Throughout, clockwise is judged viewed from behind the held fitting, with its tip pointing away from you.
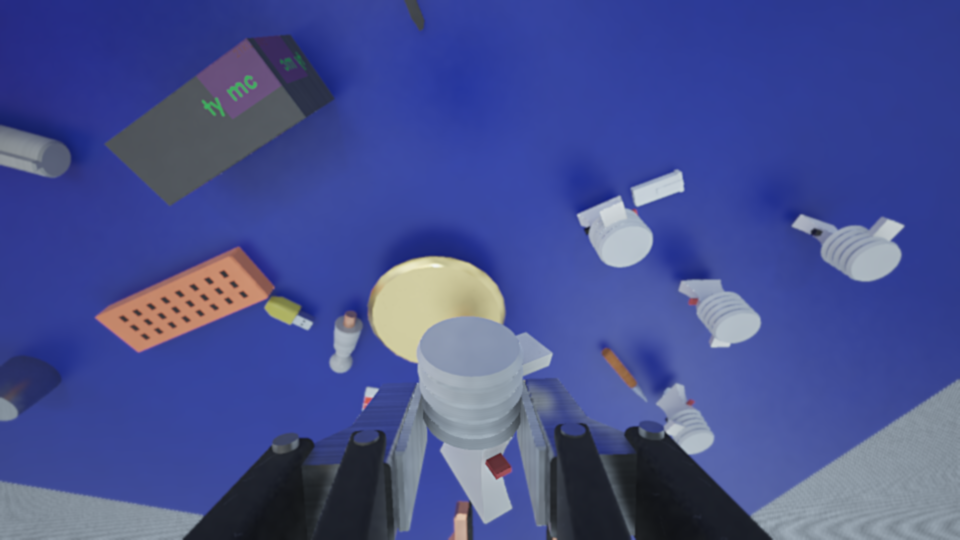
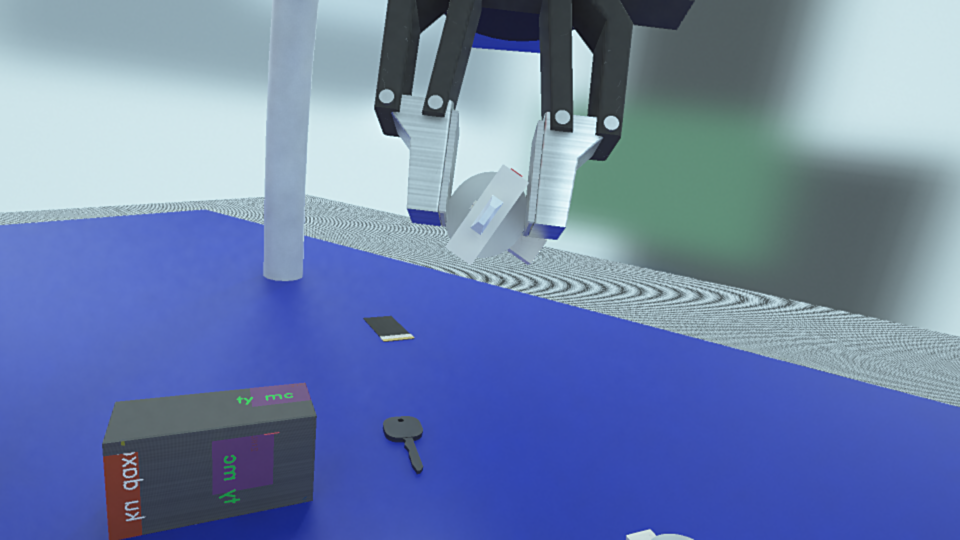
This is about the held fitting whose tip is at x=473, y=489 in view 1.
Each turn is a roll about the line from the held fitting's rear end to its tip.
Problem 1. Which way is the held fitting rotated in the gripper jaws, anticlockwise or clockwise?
anticlockwise

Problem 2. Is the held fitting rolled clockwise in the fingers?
no
